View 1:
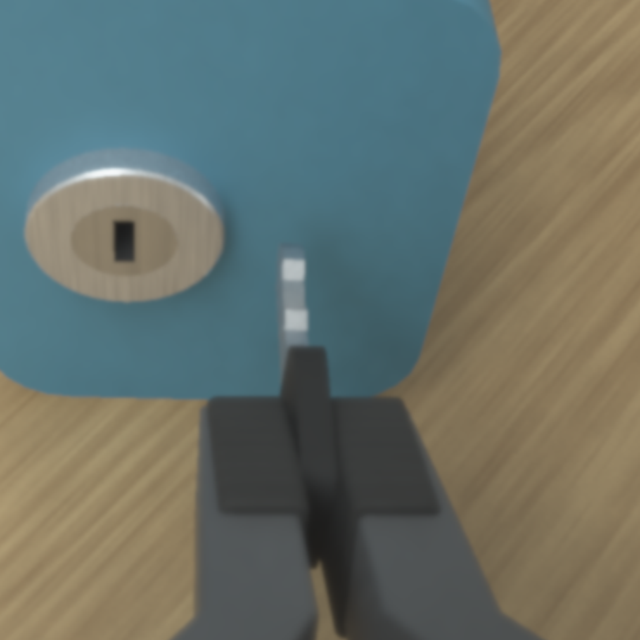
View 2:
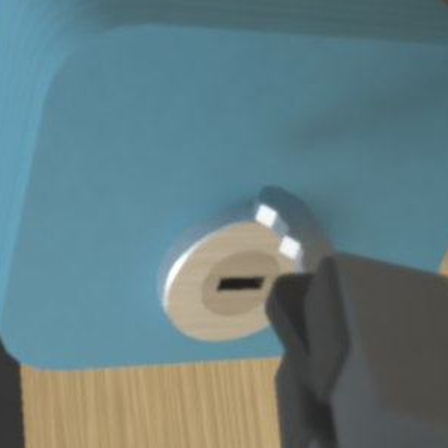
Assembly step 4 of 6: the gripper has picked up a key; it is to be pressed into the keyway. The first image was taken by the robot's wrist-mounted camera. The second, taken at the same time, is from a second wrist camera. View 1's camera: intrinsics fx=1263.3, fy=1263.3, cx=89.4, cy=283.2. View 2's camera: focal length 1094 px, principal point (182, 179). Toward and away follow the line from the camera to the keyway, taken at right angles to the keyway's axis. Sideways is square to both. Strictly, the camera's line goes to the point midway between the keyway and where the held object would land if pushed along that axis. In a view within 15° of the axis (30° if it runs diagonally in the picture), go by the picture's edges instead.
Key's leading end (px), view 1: (288, 249)
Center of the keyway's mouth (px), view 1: (124, 241)
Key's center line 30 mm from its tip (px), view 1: (302, 456)
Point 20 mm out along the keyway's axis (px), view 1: (118, 369)
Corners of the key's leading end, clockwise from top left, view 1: (279, 242), (300, 243), (297, 256), (277, 255)
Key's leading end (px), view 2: (268, 192)
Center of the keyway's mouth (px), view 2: (240, 283)
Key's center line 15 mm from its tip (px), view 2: (309, 258)
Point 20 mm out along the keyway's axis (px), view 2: (290, 373)
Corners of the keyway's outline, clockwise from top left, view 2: (220, 277), (265, 276), (260, 289), (215, 291)
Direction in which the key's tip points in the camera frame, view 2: [-0.31, -0.58, 0.75]
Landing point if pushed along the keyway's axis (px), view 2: (259, 178)
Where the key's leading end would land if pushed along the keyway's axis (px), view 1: (287, 228)
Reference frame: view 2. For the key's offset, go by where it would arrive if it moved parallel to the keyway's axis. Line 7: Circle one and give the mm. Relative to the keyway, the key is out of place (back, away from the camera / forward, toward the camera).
Forward, toward the camera, 18 mm
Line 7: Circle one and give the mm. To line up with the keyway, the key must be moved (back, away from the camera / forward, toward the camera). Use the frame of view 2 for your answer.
Back, away from the camera, 18 mm
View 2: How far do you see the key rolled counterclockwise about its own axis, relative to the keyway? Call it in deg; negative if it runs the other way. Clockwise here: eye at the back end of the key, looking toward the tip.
-2
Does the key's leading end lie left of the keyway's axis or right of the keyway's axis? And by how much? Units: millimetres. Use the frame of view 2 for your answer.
Right, 11 mm
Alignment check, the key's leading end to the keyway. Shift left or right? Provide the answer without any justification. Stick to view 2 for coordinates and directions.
Left
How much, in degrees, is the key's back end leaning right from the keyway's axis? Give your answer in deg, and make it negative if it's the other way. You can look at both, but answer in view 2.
-1
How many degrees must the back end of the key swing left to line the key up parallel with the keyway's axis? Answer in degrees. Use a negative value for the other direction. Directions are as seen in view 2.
-1
